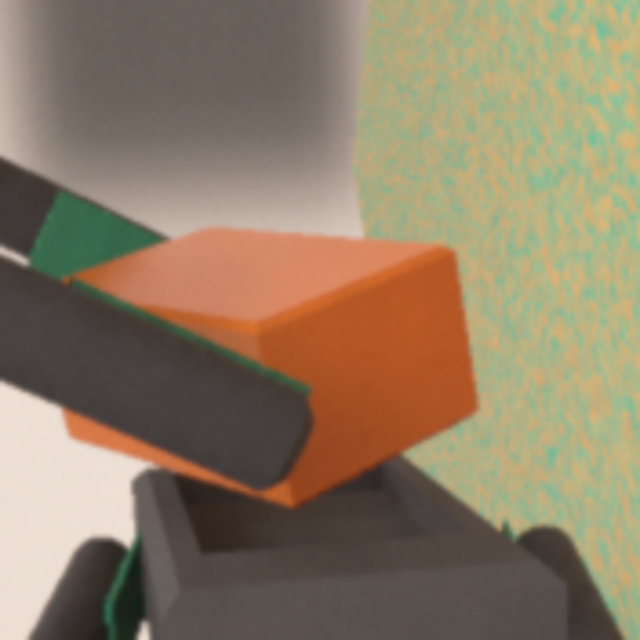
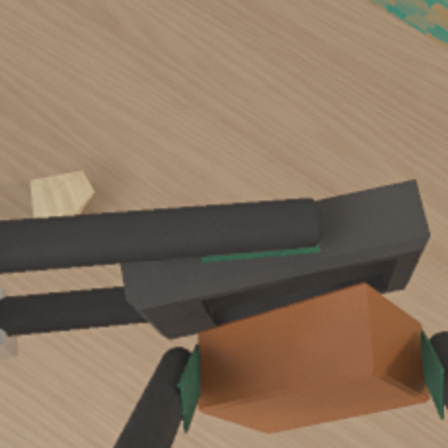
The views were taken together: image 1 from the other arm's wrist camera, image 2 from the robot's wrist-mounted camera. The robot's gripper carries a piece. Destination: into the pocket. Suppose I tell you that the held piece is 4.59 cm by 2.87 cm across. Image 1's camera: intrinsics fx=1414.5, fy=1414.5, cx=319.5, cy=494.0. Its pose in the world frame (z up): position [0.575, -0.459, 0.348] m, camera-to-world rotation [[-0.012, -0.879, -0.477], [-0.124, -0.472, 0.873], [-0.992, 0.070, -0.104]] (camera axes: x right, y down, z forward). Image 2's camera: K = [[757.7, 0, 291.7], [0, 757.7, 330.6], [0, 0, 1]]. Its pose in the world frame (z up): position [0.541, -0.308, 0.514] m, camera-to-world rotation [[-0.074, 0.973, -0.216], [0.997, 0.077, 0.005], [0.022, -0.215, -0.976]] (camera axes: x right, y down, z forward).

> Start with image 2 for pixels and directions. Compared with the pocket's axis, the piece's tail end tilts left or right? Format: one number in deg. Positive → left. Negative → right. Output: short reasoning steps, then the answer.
Leading end at [309, 325]
20 mm back along its center line: [313, 405]
If it were straight, that would be at [327, 406]
The difference has a component of 13.1 px left
At about 4.27 px/mm, that's 13.1 / 4.27 = 3.1 mm
Its tail end leans asin(3.1 / 20) = 9° that way, so its leading end points right
So: 9

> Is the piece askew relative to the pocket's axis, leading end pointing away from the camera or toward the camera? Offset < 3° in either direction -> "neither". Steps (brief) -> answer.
If it were straight, the piece would be seen about 78° from end-on
It's seen about 68° from end-on
Its tail end leans 78 - 68 = 10° toward the camera, so its leading end points away from the camera
So: Away

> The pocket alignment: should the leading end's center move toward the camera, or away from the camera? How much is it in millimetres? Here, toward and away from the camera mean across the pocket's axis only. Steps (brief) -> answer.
Image 2: leading end at [309, 325], pocket at [300, 295]
Image 1: leading end at [264, 430], pocket at [303, 499]
Let g be the gap along the axis, d the offset away from image 2's camera, and s the offset to the right in image 2
s ≈ 0.6 mm
In image 2 it looks 7.5 mm out along the axis: 0.97 g + 0.24 d = 7.5
In image 1 it looks -4.4 mm across the axis (right is positive): 0.98 d - 0.19 s = -4.4
Solving: g = 8.8 mm, d = -4.4 mm
So: Away, 4.4 mm

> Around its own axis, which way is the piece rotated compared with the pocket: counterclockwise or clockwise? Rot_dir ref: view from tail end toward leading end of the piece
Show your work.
Across its leading end, its midline runs from [236, 345] to [391, 302]
Matched to the pocket, that would run from [219, 330] to [400, 319]
So it's rolled about 30° counterclockwise
So: Counterclockwise

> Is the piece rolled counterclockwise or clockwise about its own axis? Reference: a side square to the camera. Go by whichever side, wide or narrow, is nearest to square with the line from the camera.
Counterclockwise

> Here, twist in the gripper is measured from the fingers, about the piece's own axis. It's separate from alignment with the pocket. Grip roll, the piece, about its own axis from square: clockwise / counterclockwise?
Counterclockwise
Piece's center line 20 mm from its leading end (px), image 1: [230, 273]
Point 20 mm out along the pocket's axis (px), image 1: [296, 337]
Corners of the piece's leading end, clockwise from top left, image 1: [80, 442], [241, 371], [469, 418], [295, 508]
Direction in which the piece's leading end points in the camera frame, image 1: [0.18, 0.90, 0.39]
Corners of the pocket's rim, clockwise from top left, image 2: [199, 301], [398, 258], [386, 290], [216, 327]
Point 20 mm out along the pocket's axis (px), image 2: [317, 372]
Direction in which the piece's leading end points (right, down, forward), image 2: [-0.04, -0.93, 0.37]
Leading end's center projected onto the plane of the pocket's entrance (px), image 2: [301, 290]
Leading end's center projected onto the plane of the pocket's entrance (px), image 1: [268, 501]

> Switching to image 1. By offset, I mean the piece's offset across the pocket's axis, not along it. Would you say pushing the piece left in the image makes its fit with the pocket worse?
Yes

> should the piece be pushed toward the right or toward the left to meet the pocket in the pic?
toward the right
